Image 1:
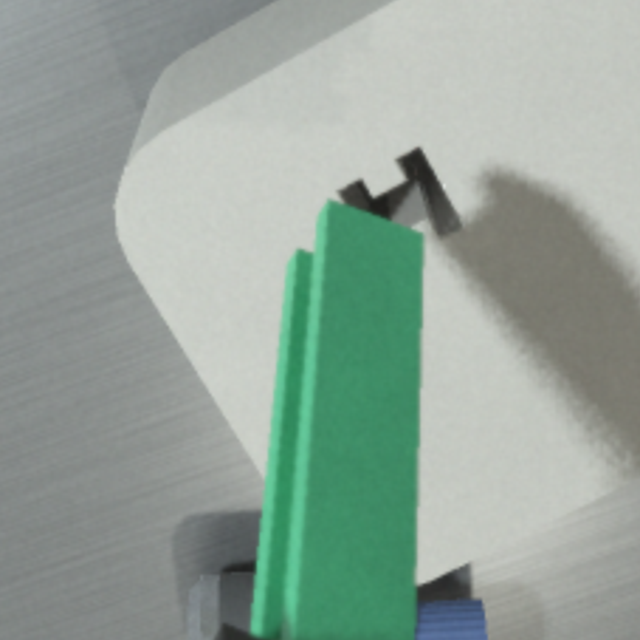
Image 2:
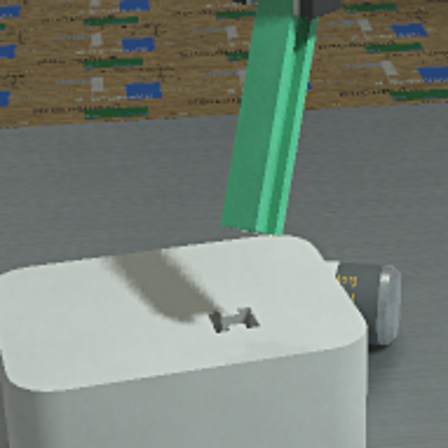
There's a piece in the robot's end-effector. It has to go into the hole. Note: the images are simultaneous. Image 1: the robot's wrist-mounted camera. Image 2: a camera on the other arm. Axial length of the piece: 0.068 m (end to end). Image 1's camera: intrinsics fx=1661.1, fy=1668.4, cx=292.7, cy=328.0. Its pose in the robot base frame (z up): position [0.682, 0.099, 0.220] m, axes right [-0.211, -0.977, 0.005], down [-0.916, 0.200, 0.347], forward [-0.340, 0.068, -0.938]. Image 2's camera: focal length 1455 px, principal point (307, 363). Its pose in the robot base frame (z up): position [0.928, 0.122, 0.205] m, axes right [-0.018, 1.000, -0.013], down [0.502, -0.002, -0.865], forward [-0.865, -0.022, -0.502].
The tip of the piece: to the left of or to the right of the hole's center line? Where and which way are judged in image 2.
Right
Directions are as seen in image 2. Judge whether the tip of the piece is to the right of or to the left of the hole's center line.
Right
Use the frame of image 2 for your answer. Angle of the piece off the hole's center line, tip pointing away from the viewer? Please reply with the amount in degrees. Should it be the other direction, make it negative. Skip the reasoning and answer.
-26
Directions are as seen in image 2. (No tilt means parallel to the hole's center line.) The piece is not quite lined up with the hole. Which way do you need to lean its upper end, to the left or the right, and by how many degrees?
To the left, 12°
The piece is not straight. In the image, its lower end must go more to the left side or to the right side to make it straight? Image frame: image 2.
right
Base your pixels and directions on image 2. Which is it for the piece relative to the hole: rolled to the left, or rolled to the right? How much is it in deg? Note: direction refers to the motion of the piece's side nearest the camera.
Right, 36°
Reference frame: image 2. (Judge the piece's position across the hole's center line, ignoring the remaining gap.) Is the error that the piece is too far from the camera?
No
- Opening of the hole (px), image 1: (401, 208)
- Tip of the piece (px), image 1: (354, 246)
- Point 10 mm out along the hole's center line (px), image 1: (407, 235)
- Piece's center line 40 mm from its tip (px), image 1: (332, 608)
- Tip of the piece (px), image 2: (251, 231)
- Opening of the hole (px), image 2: (233, 319)
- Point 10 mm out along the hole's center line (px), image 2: (231, 280)
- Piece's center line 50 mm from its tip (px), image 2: (288, 6)
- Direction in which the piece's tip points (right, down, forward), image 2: [-0.17, 0.98, 0.06]
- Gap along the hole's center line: 24.6 mm
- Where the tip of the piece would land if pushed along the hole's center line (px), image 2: (254, 328)
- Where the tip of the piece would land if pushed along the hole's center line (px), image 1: (345, 177)
